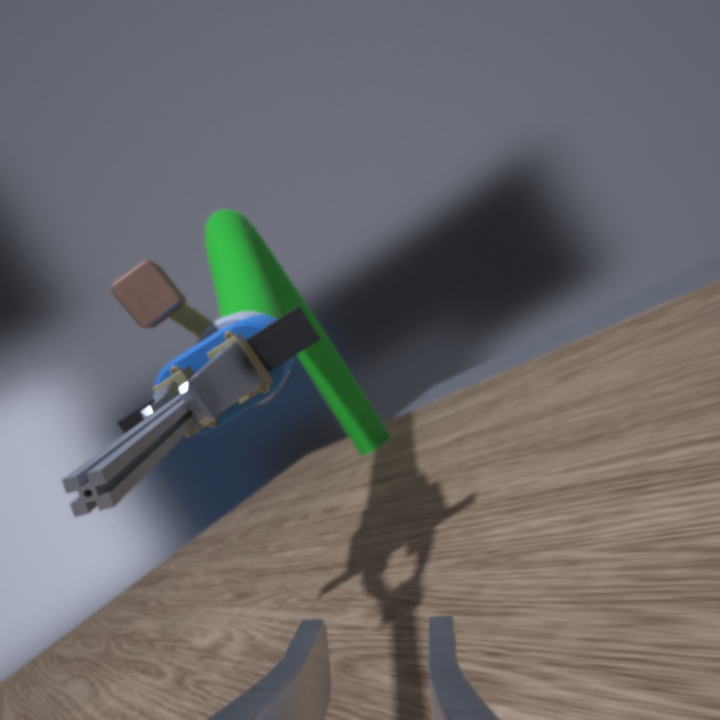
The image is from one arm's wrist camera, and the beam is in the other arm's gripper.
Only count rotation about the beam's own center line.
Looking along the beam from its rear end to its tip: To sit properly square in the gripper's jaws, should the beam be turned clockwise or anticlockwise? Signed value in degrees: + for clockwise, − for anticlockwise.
18.2
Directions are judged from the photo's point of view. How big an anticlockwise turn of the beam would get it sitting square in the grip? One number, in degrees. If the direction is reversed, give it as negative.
18.2
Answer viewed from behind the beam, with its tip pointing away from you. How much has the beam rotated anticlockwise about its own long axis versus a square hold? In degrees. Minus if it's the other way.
18.2
